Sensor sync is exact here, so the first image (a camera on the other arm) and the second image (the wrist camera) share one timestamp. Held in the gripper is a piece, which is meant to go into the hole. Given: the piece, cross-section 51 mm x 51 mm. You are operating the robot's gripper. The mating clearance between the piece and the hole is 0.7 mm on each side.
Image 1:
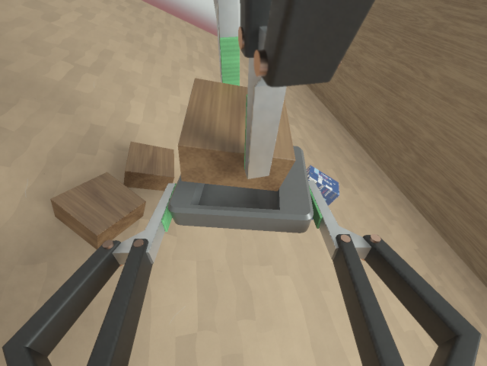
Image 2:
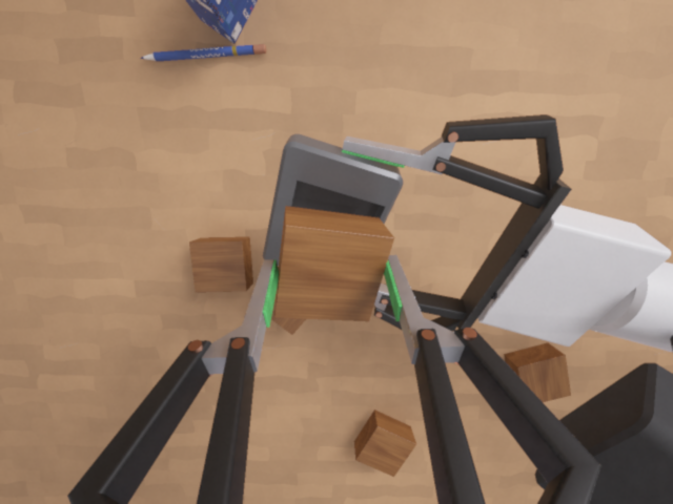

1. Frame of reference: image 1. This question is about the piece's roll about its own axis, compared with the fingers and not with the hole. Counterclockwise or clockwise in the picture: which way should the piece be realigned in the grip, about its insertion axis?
counterclockwise

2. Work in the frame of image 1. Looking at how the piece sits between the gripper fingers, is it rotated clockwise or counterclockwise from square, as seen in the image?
Clockwise

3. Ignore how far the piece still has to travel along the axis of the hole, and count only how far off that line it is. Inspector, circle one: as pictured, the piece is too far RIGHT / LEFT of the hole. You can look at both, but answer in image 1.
Left

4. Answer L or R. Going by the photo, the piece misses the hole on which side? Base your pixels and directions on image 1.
L

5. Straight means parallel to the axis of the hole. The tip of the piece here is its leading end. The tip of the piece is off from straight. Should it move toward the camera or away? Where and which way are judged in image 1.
toward

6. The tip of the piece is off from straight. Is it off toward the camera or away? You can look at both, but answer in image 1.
away

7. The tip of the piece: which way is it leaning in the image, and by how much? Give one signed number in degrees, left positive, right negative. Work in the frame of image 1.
11°

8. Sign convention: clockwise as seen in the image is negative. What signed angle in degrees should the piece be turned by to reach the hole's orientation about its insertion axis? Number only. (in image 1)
-6
